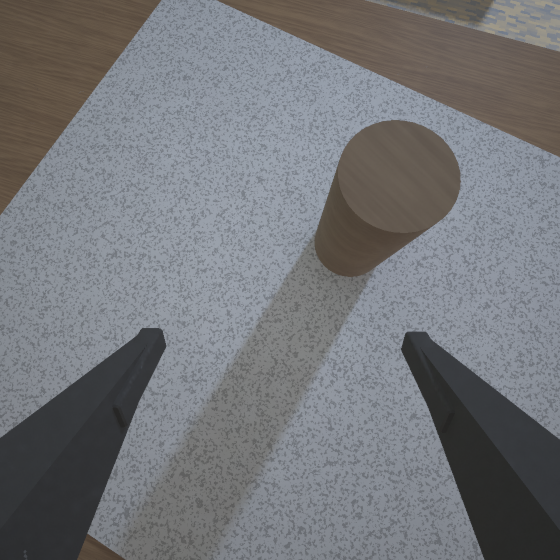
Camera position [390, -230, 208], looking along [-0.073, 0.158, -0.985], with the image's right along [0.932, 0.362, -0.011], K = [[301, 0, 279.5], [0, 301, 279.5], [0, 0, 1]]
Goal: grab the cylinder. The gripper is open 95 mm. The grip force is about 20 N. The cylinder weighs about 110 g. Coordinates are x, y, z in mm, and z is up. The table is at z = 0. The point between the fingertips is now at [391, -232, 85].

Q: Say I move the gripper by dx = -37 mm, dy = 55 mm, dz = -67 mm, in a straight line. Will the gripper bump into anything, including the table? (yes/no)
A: yes

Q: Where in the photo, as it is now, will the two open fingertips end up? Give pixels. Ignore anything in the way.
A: [188, 235] and [332, 237]

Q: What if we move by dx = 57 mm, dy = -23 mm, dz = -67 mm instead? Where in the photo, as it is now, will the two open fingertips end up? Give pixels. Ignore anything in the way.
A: [279, 408] and [440, 411]

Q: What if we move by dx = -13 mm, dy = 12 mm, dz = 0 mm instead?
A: [149, 299] and [381, 301]

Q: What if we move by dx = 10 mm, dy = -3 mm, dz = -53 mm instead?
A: [214, 348] and [381, 350]

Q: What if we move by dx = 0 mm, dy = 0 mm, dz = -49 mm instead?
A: [198, 336] and [368, 338]

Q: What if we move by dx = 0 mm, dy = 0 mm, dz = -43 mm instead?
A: [195, 336] and [371, 338]
